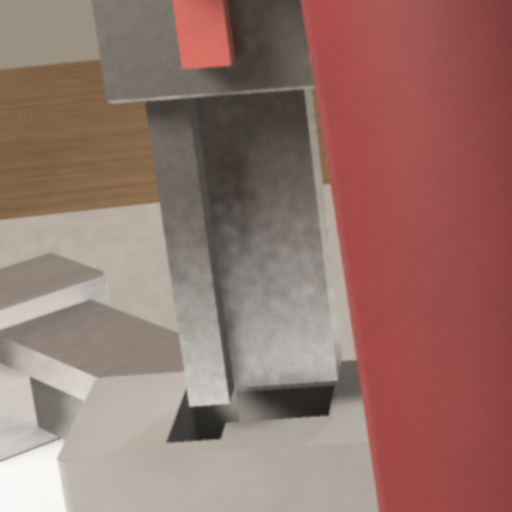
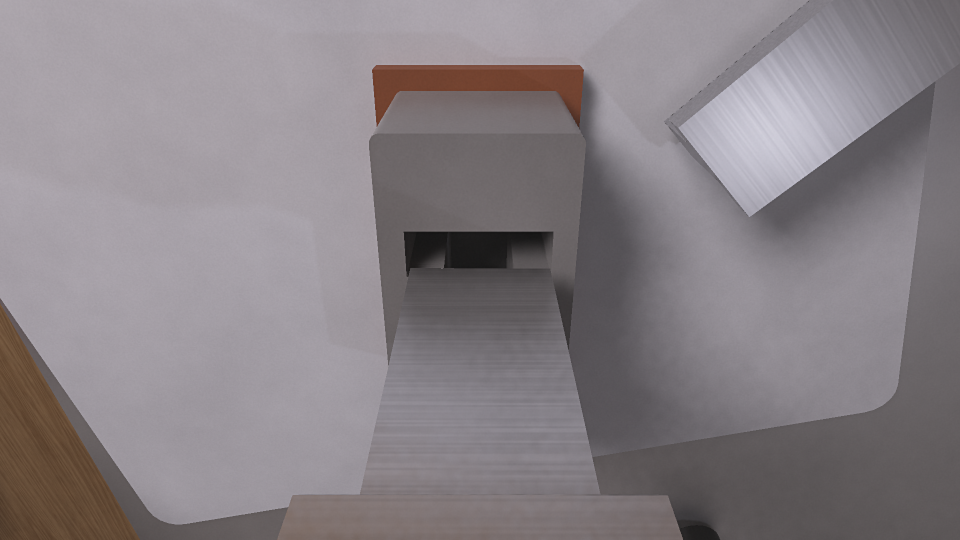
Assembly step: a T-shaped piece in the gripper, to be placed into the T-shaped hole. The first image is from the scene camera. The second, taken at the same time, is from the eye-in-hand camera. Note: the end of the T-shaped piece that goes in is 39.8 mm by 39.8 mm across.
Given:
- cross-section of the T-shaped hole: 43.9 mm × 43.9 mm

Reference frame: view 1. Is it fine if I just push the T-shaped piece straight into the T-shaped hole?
Not yet. Move the T-shaped piece 5.3 mm to the left. Then push it straight in.
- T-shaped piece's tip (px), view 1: (269, 373)
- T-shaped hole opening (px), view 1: (254, 405)
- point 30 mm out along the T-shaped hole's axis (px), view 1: (242, 306)
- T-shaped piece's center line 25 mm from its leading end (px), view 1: (259, 290)
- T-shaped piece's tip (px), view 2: (480, 327)
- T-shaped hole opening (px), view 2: (478, 296)
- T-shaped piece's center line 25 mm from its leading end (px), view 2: (480, 379)
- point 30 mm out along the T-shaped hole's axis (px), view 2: (478, 353)
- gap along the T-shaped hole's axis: 9.3 mm
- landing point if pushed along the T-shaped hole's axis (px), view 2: (480, 310)
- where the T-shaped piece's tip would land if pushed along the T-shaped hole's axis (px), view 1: (273, 403)
